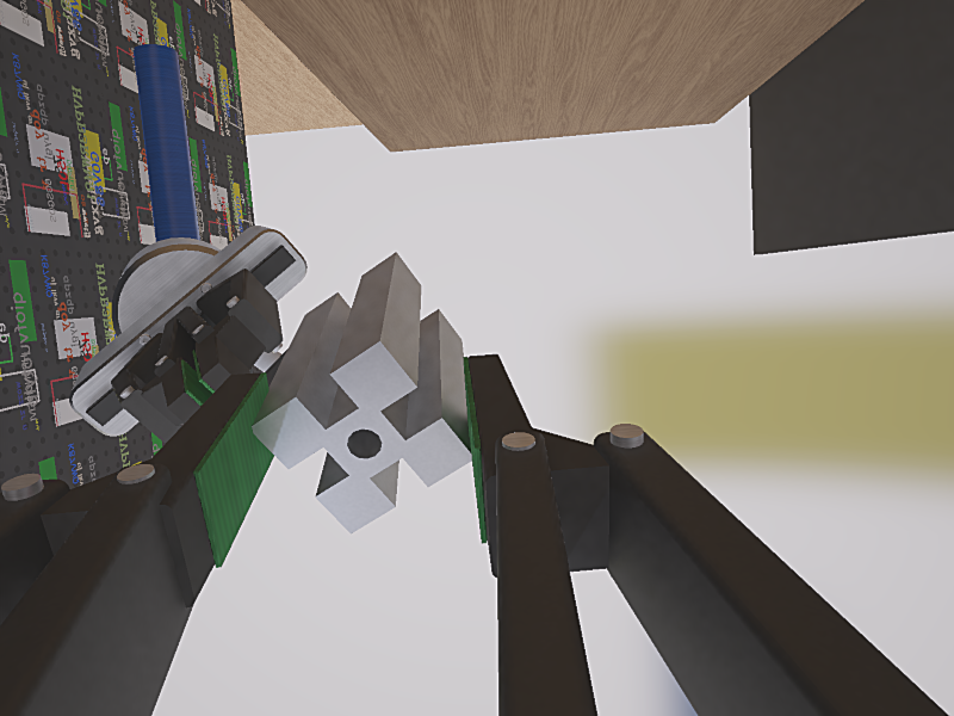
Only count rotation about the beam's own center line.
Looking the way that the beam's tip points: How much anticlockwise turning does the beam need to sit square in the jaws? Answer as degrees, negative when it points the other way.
-30
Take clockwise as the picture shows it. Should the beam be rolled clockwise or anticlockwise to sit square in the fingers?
clockwise
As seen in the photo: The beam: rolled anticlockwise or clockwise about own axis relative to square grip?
anticlockwise
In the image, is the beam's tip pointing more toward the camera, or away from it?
away
